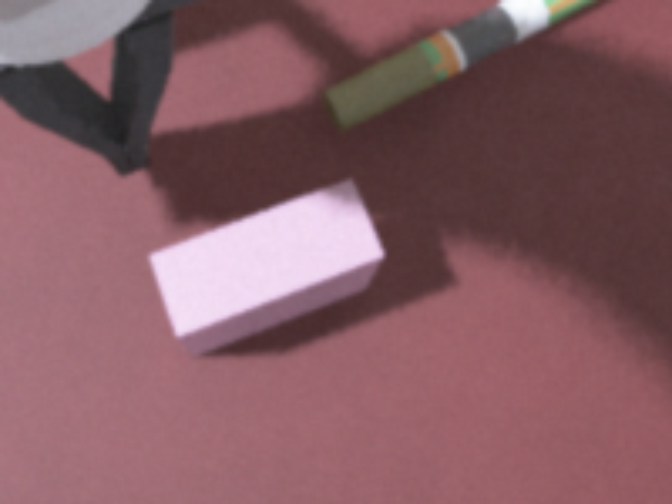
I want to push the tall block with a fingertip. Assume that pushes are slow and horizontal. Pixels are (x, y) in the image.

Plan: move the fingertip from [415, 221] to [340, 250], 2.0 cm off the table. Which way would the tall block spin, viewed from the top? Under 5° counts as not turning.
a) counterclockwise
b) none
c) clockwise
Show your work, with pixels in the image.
In the image, it goes mostly left.
The center of mass is at [267, 273]. Projected to the push's height, it's at [267, 279].
The push's line passes through the center of mass.
Pushing left, through the center of mass, slides it with almost no turn.
Answer: b
